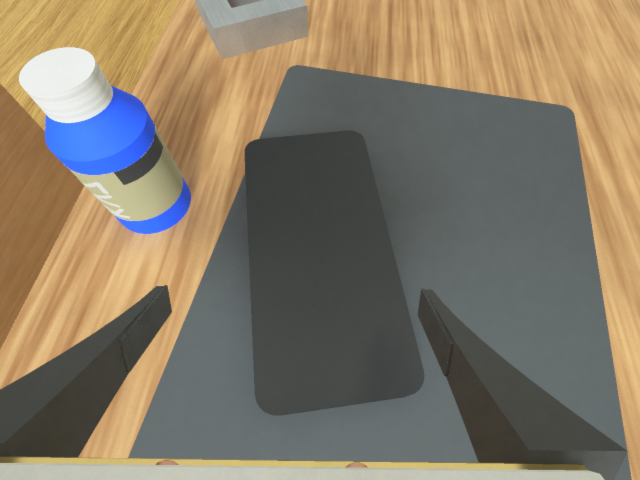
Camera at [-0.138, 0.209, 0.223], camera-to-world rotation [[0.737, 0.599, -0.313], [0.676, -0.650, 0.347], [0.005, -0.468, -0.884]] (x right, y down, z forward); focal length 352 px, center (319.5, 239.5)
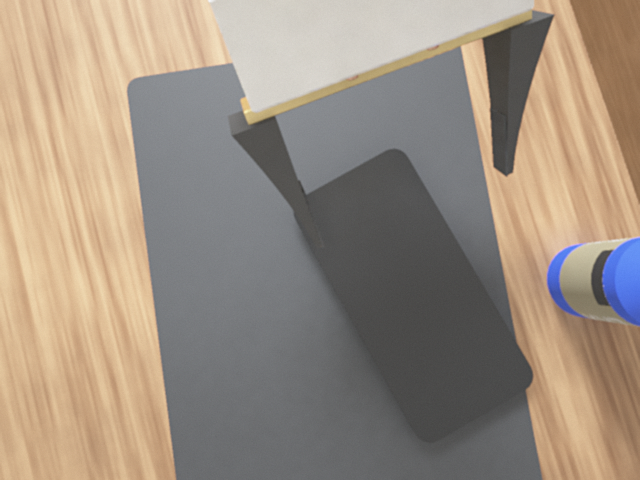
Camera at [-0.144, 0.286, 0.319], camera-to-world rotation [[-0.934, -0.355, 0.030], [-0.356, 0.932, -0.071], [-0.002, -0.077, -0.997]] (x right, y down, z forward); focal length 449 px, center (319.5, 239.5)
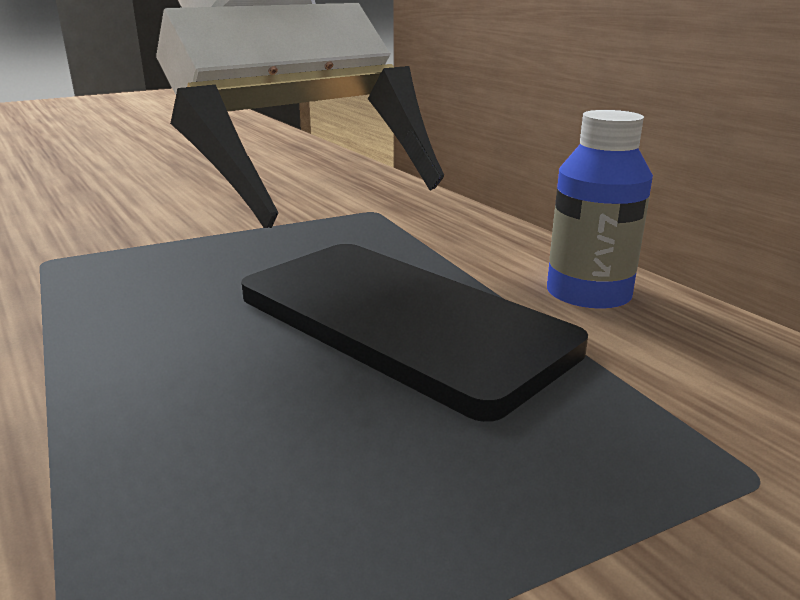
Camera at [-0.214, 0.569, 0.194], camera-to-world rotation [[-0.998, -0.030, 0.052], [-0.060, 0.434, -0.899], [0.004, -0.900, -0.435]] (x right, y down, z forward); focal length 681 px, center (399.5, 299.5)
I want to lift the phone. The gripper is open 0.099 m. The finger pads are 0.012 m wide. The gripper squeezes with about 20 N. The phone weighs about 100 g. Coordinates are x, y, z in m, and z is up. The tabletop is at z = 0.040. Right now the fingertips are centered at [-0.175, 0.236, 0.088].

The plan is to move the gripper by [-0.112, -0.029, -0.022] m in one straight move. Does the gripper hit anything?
No.
